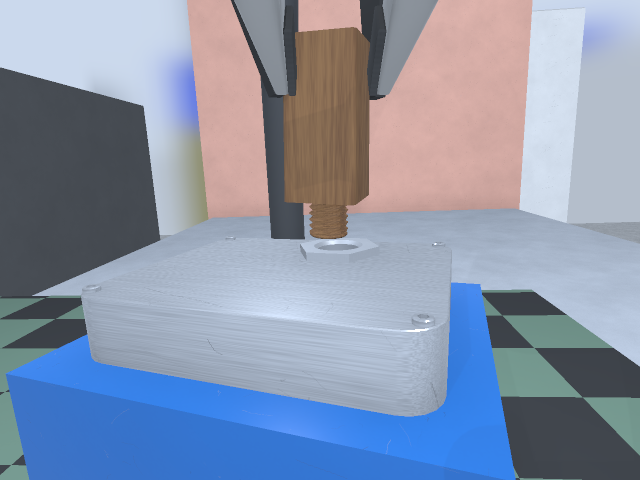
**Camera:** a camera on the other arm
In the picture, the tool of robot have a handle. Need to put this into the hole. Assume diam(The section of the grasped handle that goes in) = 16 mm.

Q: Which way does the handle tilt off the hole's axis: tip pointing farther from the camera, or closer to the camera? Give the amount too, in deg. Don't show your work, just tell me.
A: farther, 4°
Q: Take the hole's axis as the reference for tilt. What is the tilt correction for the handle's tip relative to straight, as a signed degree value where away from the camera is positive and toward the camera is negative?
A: -4°
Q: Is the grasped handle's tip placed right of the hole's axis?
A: no
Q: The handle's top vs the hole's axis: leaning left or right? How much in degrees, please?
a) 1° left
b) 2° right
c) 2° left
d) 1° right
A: b
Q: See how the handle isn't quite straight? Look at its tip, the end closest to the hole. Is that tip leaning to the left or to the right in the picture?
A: Left
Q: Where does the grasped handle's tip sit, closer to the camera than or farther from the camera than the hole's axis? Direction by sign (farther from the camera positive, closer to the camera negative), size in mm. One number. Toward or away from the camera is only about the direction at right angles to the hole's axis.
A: -1.4
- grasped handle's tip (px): [328, 234]
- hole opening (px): [338, 244]
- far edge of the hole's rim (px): [337, 240]
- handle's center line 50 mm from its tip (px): [328, 105]
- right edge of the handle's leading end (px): [346, 234]
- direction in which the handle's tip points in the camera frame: [0.01, 0.96, 0.26]
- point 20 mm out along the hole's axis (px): [336, 196]
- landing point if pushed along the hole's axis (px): [329, 245]
